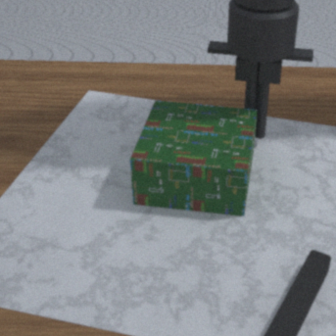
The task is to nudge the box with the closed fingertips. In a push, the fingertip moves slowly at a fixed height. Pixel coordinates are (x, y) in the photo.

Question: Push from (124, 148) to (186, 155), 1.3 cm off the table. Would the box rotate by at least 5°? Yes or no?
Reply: Yes
